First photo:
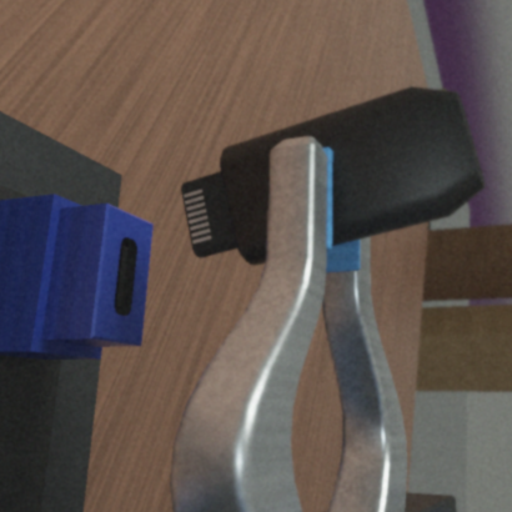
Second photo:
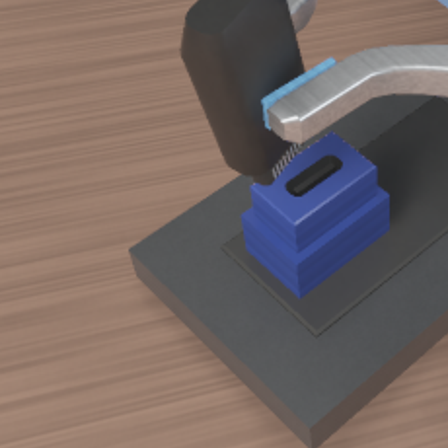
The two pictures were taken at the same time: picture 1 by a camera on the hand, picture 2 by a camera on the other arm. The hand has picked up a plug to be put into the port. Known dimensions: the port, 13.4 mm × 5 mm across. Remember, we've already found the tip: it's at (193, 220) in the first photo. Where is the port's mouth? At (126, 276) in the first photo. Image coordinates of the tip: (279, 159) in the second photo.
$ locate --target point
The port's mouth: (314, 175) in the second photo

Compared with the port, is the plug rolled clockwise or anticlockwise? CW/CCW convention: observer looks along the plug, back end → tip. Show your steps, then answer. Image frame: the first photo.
Across its tip, its midline runs from (185, 183) to (200, 258)
Matched to the port, that would run from (190, 184) to (195, 257)
So it's rolled about 13° anticlockwise
=> Anticlockwise
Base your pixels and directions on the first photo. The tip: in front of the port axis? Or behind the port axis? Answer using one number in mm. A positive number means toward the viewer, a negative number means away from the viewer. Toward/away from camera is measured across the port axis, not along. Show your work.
The first photo: tip at (193, 220), port at (126, 276)
The second photo: tip at (279, 159), port at (314, 175)
Let g be the gap along the axis, d the offset away from the first photo's camera, and s the offset downward in the first photo
s ≈ -8.6 mm
In the first photo it looks 11.1 mm out along the axis: 0.81 g + 0.58 d + 0.03 s = 11.1
In the second photo it looks -6.4 mm across the axis (right is positive): -0.8 d + 0.61 s = -6.4
Solving: g = 13.0 mm, d = 1.4 mm
=> -1.4
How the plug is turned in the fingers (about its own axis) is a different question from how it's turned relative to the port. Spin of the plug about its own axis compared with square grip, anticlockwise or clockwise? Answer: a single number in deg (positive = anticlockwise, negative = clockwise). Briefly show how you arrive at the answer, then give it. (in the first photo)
Across its tip, its midline runs from (185, 183) to (200, 258)
Square in the fingers, that would run from (190, 185) to (195, 257)
So it's rolled about 14° anticlockwise
=> +14
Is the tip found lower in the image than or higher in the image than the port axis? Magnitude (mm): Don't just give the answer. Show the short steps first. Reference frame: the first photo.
Tip at (193, 220), port at (126, 276)
Gap along the axis ≈ 12.9 mm
Pushed straight in, it lands at (128, 226)
Its miss has a component of 49.6 px toward the top of the picture
Scale that way ≈ 5.78 px/mm
Offset = 49.6 / 5.78 = 8.6 mm
=> 8.6 mm higher
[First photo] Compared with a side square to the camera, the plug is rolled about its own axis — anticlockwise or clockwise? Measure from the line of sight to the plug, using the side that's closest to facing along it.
Clockwise
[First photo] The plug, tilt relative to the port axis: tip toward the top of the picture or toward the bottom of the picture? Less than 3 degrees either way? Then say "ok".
Down
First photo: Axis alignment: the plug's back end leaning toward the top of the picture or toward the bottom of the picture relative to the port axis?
Up
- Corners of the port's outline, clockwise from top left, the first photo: (121, 234), (138, 241), (130, 317), (112, 313)
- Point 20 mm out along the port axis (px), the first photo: (229, 269)
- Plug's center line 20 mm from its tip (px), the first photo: (300, 189)
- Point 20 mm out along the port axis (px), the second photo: (309, 109)
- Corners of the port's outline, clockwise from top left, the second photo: (281, 185), (330, 151), (346, 164), (297, 199)
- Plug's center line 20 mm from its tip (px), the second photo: (259, 100)
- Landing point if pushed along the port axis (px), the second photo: (283, 200)
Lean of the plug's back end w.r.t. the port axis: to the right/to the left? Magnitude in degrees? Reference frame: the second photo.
6 degrees left
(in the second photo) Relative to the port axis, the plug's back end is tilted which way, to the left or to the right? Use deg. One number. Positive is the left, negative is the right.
+6
